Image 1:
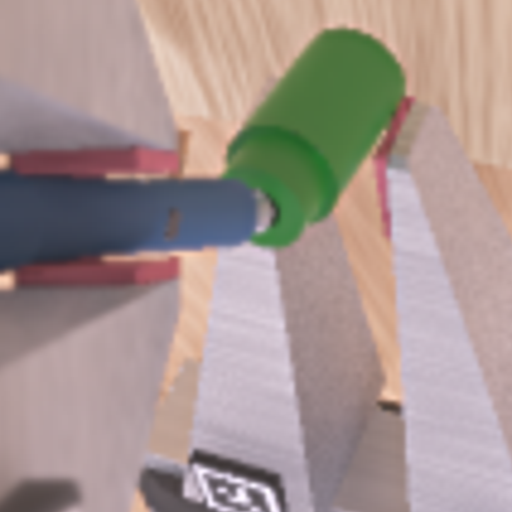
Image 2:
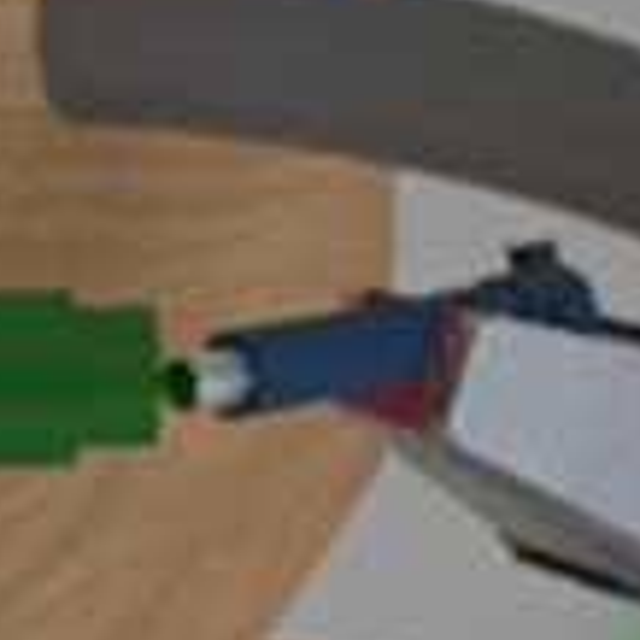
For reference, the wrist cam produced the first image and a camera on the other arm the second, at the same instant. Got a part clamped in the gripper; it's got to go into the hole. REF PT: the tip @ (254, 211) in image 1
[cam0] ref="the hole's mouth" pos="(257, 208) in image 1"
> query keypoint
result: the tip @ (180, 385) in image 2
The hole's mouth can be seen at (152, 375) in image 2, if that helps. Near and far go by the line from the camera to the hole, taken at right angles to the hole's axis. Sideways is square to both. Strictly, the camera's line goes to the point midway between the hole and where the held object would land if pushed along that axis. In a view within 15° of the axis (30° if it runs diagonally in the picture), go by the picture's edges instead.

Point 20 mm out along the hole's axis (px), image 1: (180, 316)
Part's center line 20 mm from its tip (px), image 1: (156, 215)
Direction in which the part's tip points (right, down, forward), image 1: [0.53, -0.03, 0.85]
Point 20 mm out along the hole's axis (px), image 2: (386, 370)
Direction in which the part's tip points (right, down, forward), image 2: [-0.81, 0.14, -0.57]
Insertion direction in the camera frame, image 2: [-1.00, 0.02, -0.01]
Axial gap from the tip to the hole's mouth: 2.6 mm
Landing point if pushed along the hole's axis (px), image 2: (149, 386)
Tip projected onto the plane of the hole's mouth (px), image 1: (263, 198)
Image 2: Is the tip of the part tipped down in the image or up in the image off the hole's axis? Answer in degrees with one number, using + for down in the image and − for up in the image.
7
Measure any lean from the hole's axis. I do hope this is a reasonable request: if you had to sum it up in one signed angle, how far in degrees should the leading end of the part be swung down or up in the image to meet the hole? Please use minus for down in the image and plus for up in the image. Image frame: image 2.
+7°
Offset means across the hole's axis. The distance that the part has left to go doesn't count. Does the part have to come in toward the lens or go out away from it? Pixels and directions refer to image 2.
in
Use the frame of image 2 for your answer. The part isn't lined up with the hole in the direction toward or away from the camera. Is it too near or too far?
Too far
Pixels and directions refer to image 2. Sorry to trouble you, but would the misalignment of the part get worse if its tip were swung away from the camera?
No
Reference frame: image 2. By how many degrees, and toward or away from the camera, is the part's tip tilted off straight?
34 degrees, toward the camera.
